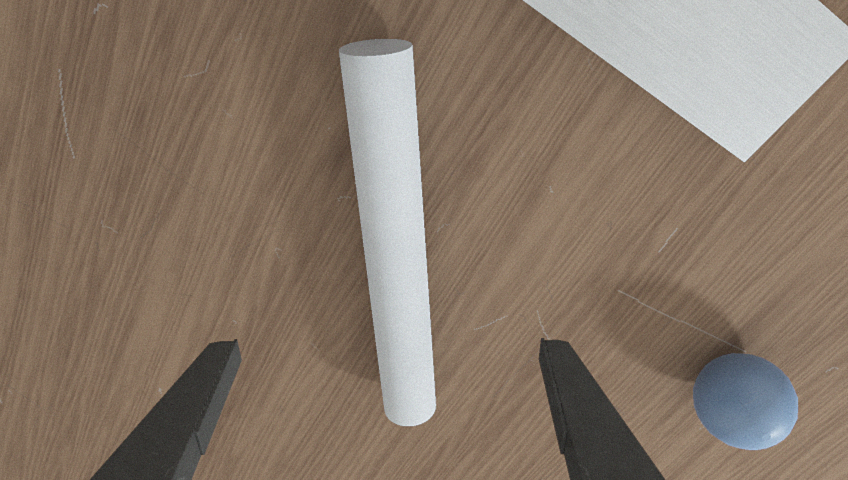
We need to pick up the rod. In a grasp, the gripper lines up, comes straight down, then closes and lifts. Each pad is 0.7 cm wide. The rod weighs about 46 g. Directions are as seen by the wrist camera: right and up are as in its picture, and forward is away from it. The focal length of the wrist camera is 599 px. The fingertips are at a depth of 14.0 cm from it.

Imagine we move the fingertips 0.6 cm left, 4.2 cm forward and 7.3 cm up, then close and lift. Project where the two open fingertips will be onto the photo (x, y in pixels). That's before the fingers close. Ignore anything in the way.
(262, 84) and (493, 81)

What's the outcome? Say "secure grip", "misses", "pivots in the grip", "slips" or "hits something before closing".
secure grip

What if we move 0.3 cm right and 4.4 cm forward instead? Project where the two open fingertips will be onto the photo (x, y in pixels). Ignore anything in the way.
(295, 323) and (523, 322)

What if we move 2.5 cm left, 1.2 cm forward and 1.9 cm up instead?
(155, 267) and (431, 265)
